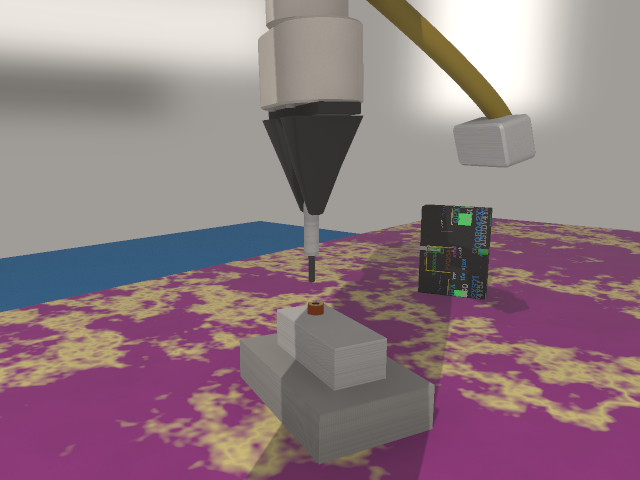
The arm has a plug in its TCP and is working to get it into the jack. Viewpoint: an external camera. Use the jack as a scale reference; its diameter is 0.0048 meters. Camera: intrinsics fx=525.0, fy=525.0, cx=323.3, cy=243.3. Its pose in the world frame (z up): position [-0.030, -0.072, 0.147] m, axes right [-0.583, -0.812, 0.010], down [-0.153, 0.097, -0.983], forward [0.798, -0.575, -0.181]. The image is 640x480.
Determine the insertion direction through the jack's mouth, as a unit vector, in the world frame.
[0.00, 0.00, -1.00]
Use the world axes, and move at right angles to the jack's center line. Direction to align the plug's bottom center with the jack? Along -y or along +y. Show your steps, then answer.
Move right ≈ 2.6 mm, along [-0.57, -0.82, 0.00]
Move farther from the camera ≈ 0.4 mm, along [0.82, -0.57, 0.00]
y: 2.6 × -0.82 + 0.4 × -0.57 = -2.4 mm
=> -y
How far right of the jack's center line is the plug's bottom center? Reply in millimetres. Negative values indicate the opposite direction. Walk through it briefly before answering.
Bottom at (311, 281), jack at (315, 303)
Gap along the axis ≈ 13.8 mm
Pushed straight in, it lands at (311, 303)
Its miss has a component of 4.3 px left
Scale that way ≈ 1.65 px/mm
Offset = 4.3 / 1.65 = 2.6 mm
=> -2.6
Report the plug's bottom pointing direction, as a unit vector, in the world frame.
[0.11, -0.08, -0.99]
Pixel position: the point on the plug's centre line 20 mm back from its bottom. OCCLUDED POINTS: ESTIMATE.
(311, 250)
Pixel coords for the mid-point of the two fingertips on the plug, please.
(311, 213)
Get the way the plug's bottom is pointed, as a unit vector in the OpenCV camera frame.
[0.00, 0.95, 0.31]
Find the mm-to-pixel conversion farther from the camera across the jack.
0.5
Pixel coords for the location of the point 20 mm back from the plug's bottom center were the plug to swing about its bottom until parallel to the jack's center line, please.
(311, 249)
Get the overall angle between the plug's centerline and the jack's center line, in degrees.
8
